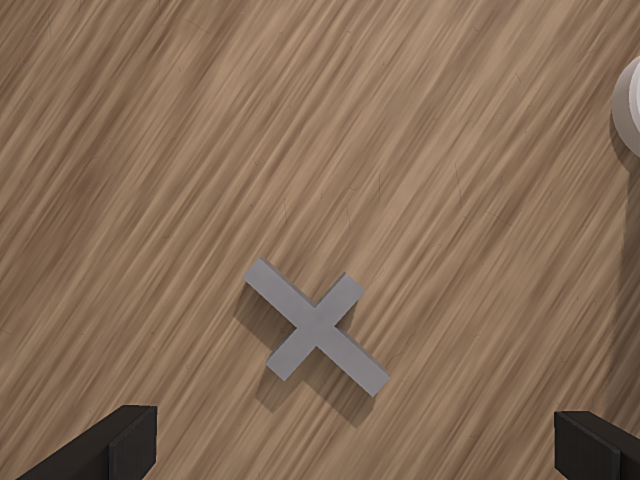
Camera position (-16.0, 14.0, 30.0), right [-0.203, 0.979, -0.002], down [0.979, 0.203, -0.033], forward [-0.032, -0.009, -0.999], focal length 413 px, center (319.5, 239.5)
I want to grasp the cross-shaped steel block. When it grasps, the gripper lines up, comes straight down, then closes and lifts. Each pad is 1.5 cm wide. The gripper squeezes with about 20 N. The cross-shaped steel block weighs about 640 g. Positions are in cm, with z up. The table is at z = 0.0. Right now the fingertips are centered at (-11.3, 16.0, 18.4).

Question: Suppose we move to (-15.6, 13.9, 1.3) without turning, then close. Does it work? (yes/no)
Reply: no

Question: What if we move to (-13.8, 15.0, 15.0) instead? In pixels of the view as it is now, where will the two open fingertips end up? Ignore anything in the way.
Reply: (183, 318) and (486, 321)

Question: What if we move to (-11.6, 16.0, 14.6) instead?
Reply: (201, 378) and (495, 382)

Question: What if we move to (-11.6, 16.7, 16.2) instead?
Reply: (207, 397) and (538, 402)

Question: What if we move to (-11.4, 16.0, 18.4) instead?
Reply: (158, 429) and (554, 434)

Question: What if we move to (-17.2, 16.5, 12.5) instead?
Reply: (254, 235) and (512, 238)
